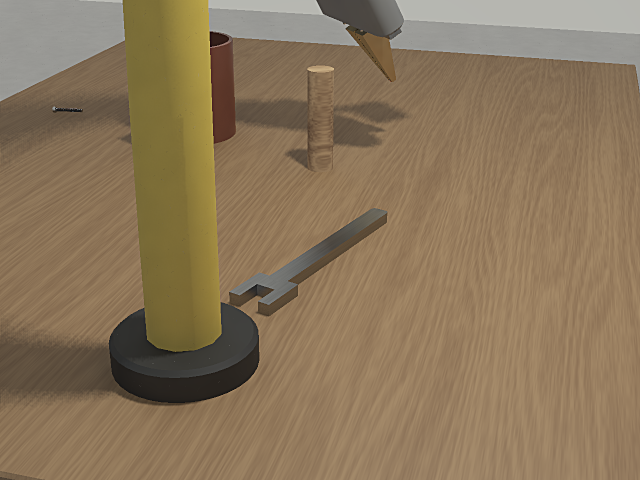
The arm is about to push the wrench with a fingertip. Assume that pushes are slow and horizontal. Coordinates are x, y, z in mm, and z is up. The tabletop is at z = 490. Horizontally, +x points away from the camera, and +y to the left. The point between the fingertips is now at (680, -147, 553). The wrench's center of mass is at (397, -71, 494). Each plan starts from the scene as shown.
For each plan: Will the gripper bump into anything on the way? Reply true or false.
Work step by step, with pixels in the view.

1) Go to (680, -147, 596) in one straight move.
Path of the gripper's tip: (392, 80) to (394, 36)
Height above the table: 63 mm to 106 mm
Nothing is in the way.
Answer: false

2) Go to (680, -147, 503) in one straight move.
Path of the gripper's tip: (392, 80) to (390, 127)
Height above the table: 63 mm to 13 mm
Nothing is in the way.
Answer: false

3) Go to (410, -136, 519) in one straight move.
Path of the gripper's tip: (392, 80) to (402, 221)
Height above the table: 63 mm to 29 mm
Nothing is in the way.
Answer: false
